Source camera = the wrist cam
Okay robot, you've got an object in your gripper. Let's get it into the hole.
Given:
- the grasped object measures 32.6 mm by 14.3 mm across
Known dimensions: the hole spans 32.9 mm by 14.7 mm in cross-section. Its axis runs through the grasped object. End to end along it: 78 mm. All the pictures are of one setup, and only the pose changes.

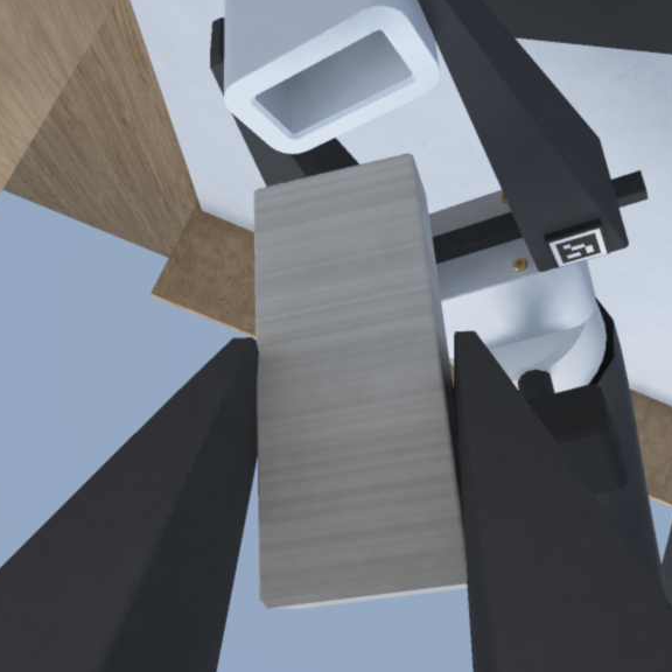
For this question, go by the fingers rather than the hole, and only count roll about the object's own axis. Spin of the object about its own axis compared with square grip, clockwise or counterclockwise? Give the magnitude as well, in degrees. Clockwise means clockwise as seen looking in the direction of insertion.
Counterclockwise, 11°
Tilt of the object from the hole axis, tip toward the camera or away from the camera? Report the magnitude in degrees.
0°
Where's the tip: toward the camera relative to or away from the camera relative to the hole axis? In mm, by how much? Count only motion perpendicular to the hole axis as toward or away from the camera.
0.0 mm
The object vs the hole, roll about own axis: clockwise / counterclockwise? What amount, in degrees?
Clockwise, 15°

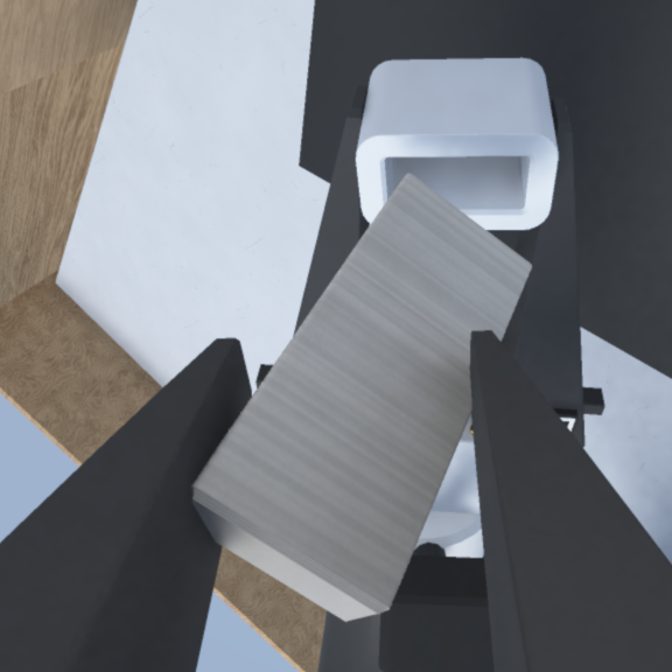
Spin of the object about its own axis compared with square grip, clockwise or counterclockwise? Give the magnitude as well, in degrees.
Clockwise, 32°
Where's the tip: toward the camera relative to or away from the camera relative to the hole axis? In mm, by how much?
0.0 mm
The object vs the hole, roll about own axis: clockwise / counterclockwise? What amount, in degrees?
Clockwise, 32°

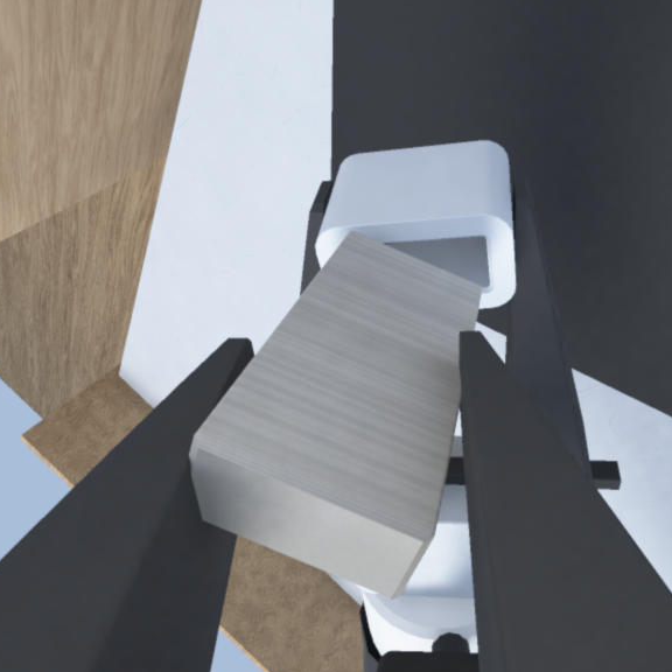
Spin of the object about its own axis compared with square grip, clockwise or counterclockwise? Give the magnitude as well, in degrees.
Clockwise, 23°
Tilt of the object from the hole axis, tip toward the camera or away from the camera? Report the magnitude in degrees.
Away, 14°
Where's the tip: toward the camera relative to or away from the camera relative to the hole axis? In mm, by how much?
Away, 0.9 mm
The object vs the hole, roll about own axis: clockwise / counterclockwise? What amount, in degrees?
Clockwise, 28°

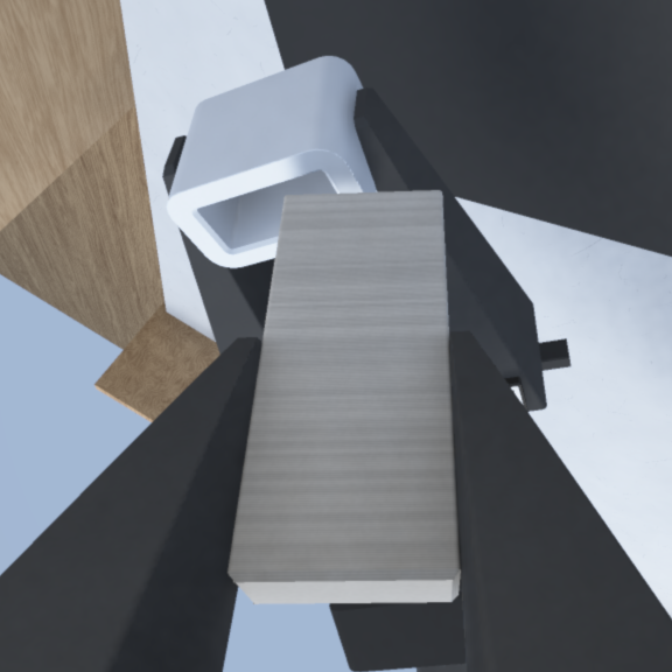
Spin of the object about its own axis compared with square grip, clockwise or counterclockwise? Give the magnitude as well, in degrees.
0°
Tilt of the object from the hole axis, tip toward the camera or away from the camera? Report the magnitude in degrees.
0°
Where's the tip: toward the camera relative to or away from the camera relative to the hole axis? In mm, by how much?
Toward, 12.5 mm
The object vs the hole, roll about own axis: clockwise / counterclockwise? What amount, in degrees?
Clockwise, 18°

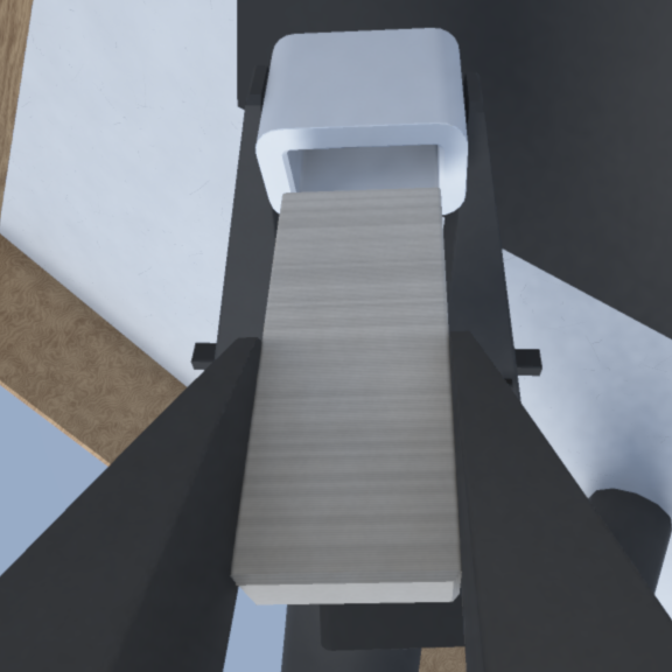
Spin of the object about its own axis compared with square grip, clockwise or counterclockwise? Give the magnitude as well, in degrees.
0°
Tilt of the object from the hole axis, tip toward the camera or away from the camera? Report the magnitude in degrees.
0°
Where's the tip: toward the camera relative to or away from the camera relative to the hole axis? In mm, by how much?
0.0 mm
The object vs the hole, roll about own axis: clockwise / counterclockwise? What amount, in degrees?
0°

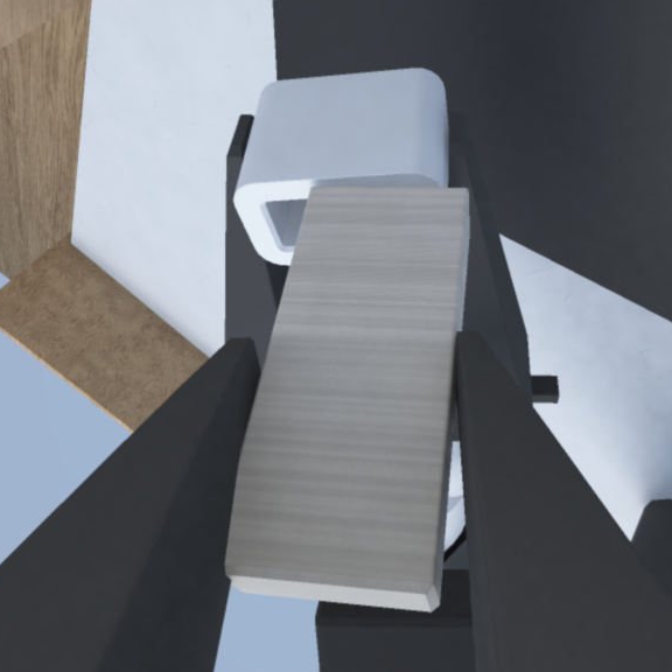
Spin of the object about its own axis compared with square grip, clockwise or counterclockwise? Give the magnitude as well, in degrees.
Counterclockwise, 3°
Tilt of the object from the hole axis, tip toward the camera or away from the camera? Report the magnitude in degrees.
Toward, 1°
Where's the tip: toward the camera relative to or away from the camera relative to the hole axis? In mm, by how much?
Toward, 7.9 mm
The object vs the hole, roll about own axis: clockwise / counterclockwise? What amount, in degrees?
Clockwise, 2°
